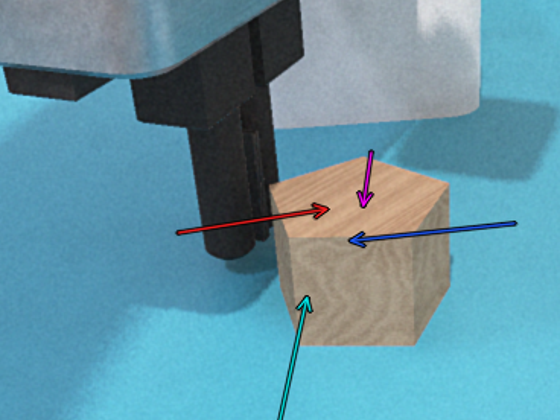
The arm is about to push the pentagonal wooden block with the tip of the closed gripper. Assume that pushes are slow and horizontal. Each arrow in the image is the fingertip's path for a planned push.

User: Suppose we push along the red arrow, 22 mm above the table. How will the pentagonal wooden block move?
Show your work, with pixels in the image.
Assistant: The push goes from (178, 232) to (326, 209).
In the image, it goes mostly right.
The center of mass is at (359, 251). Projected to the push's height, it's at (358, 226).
The push's line passes above the center of mass.
Pushing right, above the center of mass, turns it clockwise.
Answer: It slides, and turns clockwise by about 35° (seen from above).
